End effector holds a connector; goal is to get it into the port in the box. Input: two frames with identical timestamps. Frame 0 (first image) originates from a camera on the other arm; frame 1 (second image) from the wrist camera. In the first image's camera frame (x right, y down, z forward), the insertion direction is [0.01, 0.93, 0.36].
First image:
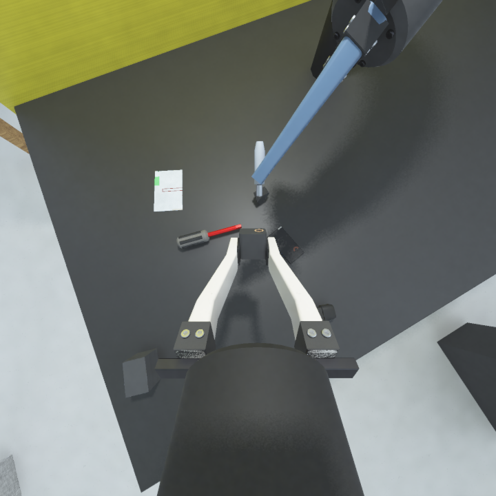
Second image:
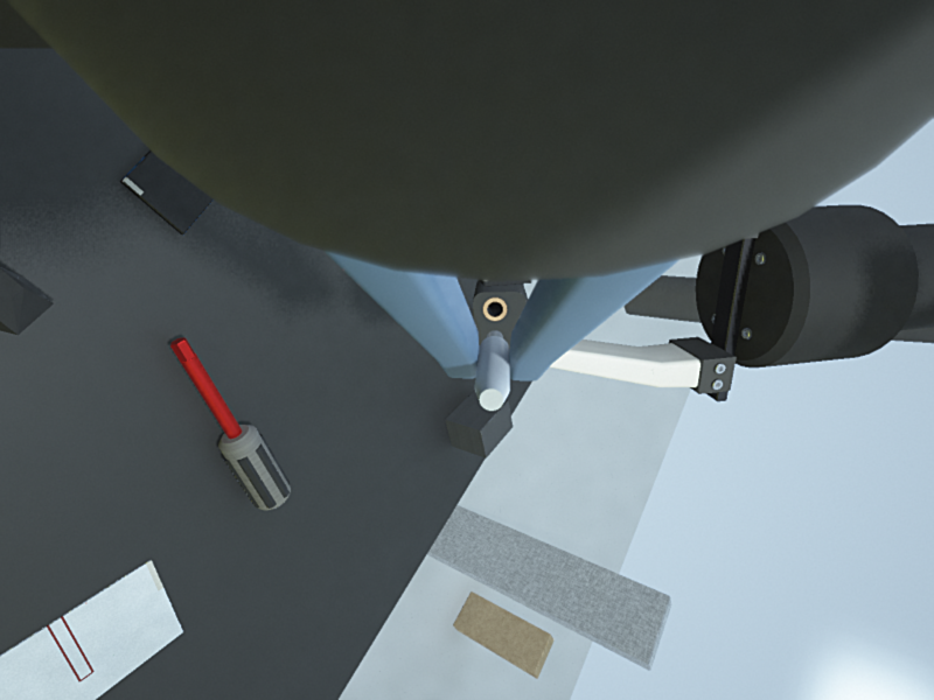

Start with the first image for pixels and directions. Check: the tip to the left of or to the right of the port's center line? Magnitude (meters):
0.0000 m

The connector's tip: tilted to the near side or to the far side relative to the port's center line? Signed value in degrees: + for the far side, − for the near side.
-0.4

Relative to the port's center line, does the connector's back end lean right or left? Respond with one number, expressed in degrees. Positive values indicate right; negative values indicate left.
-0.1
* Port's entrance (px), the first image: (259, 230)
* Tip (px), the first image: (259, 196)
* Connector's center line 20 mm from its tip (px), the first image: (259, 173)
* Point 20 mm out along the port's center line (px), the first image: (259, 210)
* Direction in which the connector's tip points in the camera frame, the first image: [0.02, 0.93, 0.36]
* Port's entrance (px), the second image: (495, 309)
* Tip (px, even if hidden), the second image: (494, 337)
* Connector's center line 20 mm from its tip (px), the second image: (493, 360)
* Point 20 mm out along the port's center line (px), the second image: (494, 325)
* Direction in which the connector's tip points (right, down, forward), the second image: [0.08, -0.36, 0.93]
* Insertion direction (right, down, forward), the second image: [0.07, -0.36, 0.93]
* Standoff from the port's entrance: 0.0327 m
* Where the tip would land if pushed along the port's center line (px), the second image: (496, 309)
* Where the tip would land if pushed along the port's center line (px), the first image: (259, 230)
